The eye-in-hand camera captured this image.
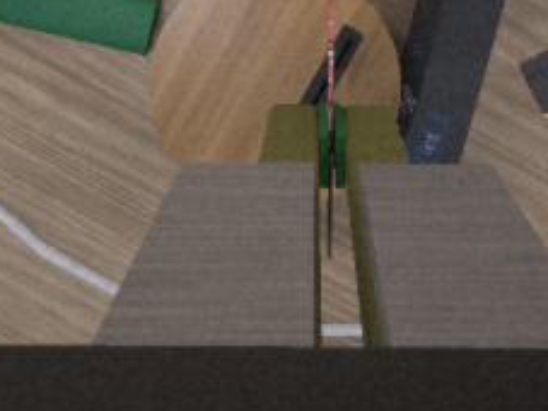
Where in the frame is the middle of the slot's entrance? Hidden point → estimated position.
(314, 104)

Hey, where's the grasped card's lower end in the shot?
(332, 124)

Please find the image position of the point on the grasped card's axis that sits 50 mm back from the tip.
(331, 122)

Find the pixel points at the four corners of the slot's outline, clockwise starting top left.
(347, 40), (351, 42), (280, 167), (276, 165)

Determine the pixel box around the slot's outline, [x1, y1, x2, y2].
[276, 40, 351, 167]

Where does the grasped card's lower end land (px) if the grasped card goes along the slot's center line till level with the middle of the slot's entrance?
(330, 107)

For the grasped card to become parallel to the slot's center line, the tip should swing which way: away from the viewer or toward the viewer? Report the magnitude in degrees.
Toward, 19.8 degrees

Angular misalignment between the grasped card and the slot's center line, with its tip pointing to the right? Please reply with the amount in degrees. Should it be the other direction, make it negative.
1.0

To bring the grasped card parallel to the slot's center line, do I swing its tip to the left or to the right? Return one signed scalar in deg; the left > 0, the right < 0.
1.0

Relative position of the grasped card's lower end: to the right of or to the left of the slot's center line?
Right

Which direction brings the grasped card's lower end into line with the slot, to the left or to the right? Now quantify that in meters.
Left, 0.0062 m

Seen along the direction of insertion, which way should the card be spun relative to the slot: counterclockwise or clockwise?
It should be spun clockwise.

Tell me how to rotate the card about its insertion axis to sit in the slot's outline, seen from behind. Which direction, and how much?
Clockwise, 29.1 degrees

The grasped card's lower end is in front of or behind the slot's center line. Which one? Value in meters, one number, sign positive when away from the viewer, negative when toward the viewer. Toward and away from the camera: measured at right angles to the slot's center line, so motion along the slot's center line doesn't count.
0.0014

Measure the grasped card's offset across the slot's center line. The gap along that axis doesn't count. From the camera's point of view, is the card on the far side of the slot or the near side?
The far side
